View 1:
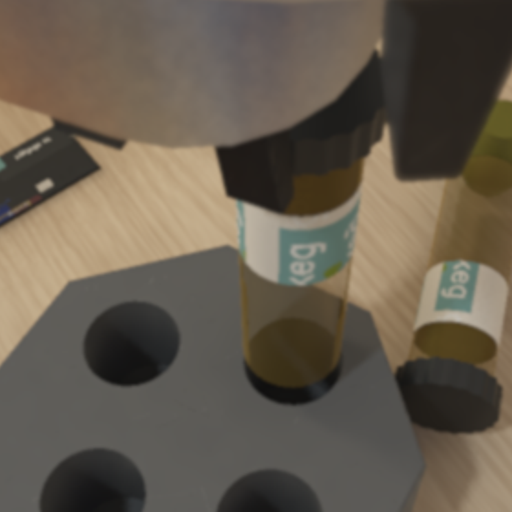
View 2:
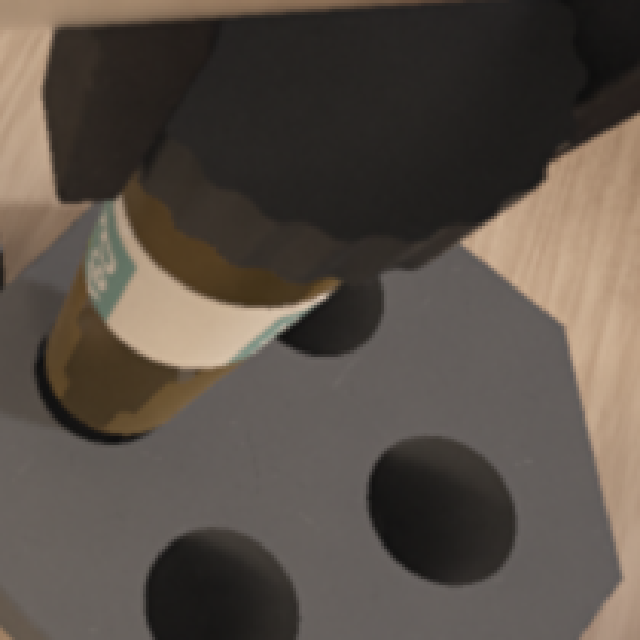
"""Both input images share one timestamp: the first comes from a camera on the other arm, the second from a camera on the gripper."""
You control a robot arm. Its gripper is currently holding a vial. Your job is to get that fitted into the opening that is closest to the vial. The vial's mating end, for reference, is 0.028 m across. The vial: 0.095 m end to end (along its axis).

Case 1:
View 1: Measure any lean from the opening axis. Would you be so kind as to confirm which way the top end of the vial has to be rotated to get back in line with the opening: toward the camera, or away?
Toward

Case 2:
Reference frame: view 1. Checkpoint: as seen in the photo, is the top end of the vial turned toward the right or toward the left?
right

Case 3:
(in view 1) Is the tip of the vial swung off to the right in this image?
No.
